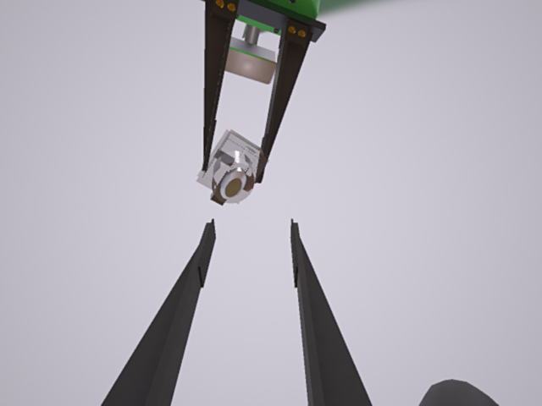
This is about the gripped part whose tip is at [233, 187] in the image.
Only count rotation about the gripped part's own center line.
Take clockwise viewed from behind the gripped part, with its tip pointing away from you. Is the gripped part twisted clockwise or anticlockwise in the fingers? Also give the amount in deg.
Anticlockwise, 18°
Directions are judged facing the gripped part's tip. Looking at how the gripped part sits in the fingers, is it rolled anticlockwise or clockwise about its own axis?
Clockwise
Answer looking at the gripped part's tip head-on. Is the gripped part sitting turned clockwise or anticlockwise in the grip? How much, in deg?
Clockwise, 18°
